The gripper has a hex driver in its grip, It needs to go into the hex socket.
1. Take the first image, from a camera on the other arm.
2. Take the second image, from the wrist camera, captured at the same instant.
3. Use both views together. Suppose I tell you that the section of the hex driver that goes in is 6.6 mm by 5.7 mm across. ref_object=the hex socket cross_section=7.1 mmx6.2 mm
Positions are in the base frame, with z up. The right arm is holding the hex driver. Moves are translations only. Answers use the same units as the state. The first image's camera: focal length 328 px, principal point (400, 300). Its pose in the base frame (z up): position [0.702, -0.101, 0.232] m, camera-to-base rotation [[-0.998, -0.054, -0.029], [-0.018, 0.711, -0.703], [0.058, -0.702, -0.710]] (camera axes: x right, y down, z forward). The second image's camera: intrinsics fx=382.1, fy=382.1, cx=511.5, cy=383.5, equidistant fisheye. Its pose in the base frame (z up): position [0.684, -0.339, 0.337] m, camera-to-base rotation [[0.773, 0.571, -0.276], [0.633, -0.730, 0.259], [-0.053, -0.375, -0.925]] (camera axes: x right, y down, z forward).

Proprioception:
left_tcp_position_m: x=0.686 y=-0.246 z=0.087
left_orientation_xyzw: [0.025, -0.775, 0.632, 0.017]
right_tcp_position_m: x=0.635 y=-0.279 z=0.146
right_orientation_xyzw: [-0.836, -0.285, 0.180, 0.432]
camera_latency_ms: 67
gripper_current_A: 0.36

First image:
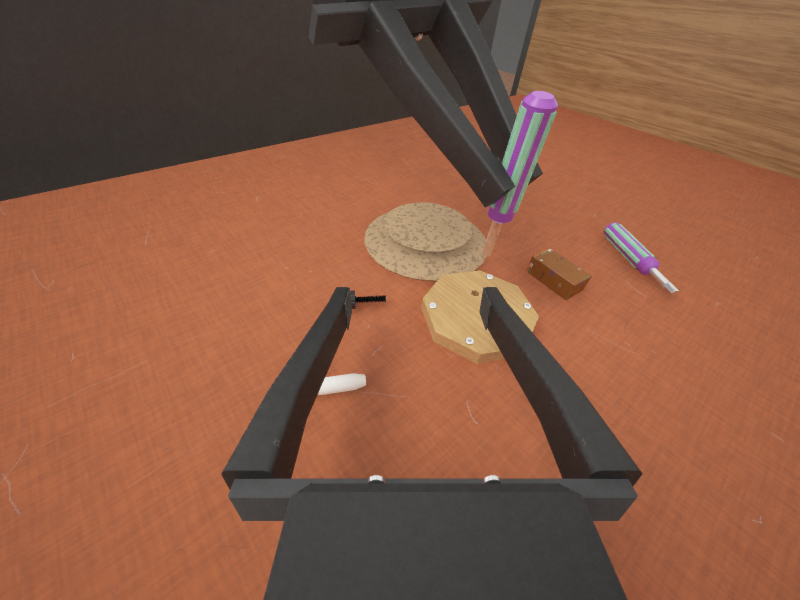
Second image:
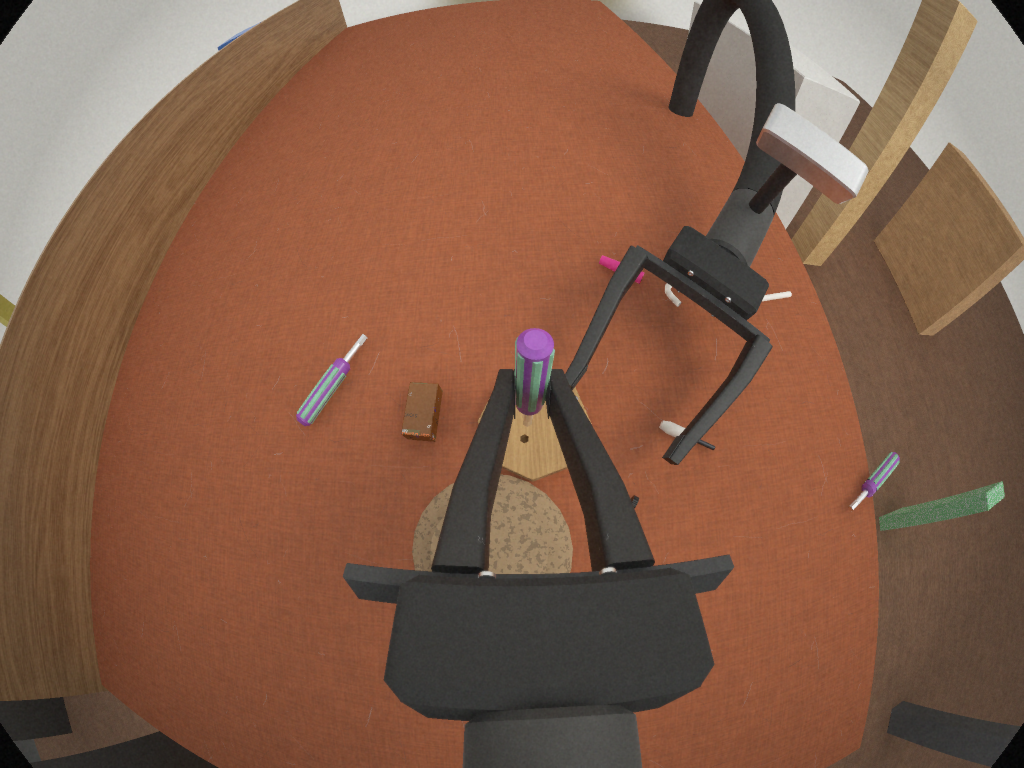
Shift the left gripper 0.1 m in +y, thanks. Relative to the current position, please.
x=0.000 y=0.100 z=0.000
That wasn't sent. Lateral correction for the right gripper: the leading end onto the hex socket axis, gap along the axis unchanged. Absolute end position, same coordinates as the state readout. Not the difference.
x=0.634 y=-0.282 z=0.146
